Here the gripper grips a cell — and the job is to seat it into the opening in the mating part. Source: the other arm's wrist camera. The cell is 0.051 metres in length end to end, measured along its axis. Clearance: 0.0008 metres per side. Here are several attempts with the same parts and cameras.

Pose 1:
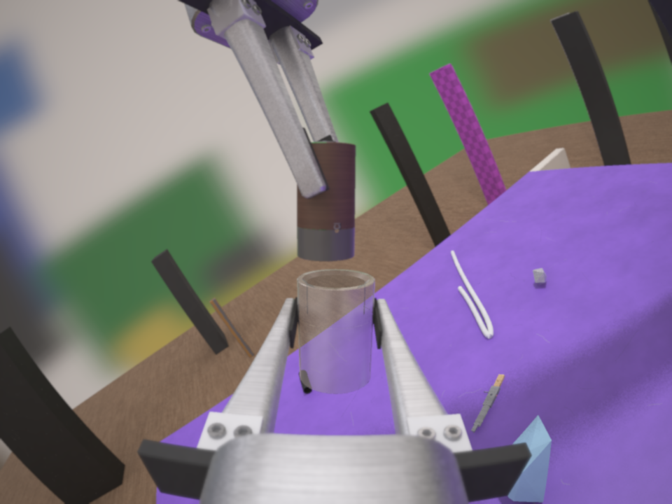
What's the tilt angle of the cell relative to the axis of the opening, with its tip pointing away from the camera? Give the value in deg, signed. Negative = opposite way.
0
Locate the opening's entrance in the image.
(336, 278)
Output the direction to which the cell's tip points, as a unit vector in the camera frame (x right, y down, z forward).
[-0.01, 0.98, 0.19]

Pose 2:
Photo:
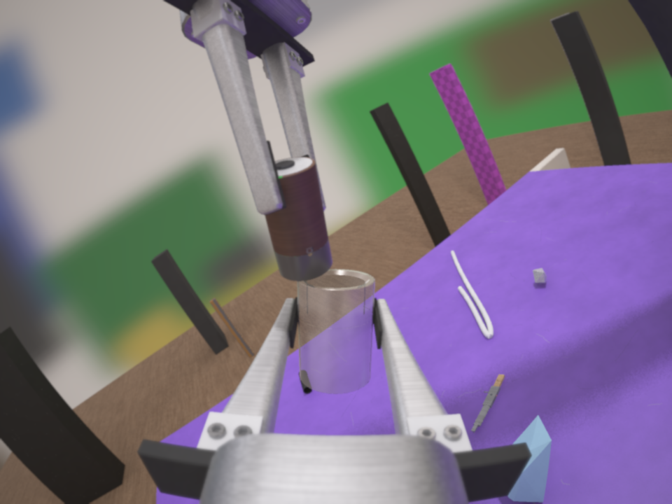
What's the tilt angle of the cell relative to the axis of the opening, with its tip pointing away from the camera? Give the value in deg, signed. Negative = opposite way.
20
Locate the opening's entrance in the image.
(336, 278)
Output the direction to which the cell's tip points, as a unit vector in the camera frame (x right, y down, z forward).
[0.14, 0.85, 0.51]

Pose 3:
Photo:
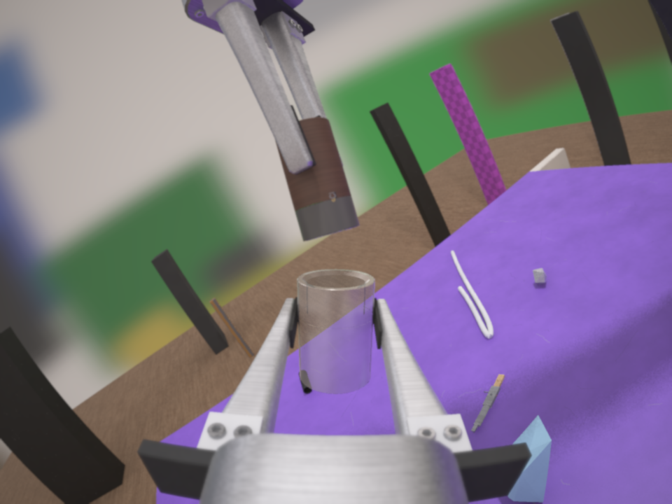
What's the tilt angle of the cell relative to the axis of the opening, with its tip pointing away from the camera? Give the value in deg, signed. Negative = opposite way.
-9
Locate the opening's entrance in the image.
(336, 278)
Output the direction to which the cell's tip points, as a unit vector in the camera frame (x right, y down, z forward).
[0.27, 0.96, 0.04]

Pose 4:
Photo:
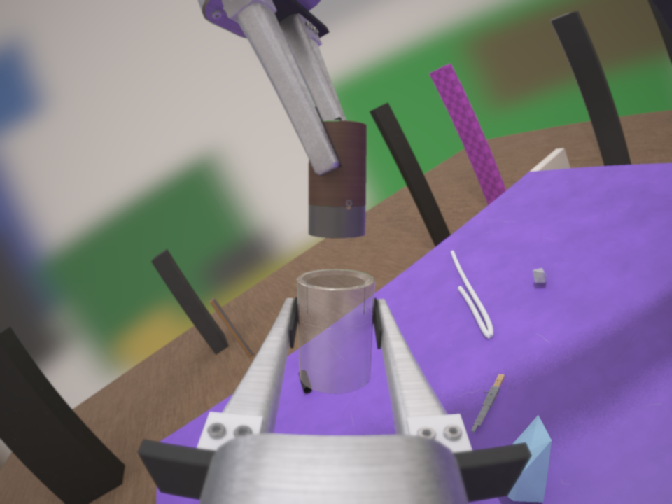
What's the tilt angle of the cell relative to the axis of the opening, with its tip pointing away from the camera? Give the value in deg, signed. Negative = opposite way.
0
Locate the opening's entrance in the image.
(336, 278)
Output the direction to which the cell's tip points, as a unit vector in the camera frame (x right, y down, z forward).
[-0.01, 0.98, 0.19]
